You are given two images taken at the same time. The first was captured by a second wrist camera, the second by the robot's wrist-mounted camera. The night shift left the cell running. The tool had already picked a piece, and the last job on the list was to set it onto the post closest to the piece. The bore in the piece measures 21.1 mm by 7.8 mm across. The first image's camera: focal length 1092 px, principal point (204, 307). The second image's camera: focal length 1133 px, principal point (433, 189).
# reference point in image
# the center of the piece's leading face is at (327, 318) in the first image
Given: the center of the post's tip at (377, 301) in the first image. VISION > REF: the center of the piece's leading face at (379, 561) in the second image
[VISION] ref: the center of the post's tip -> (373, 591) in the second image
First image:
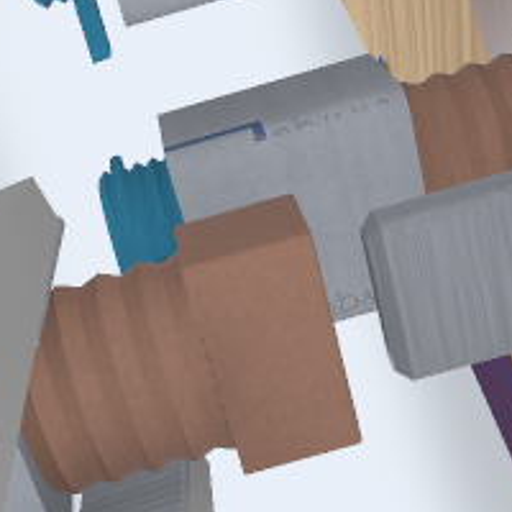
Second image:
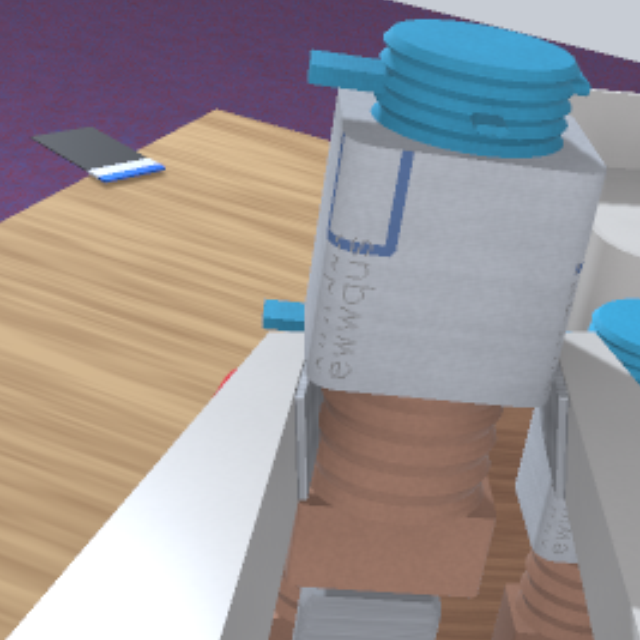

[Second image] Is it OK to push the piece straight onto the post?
Yes. It's lined up and straight, so guide it straight on.
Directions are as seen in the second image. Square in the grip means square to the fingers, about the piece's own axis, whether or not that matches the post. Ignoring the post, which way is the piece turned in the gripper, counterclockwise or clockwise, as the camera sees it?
It's turned counterclockwise in the gripper.
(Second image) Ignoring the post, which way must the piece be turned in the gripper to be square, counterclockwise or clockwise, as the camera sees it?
It must be turned clockwise in the gripper.
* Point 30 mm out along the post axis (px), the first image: (107, 377)
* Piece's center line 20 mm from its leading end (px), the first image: (147, 368)
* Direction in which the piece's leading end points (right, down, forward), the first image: [0.96, -0.27, -0.04]
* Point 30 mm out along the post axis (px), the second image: (410, 406)
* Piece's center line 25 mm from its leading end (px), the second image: (411, 404)
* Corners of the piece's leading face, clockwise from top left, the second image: (285, 524), (465, 537), (478, 599), (284, 587)
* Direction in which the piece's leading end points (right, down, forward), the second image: [-0.18, 0.91, 0.37]
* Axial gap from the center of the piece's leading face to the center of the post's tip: 5.6 mm
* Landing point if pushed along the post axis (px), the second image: (373, 593)
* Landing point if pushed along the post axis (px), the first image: (378, 303)
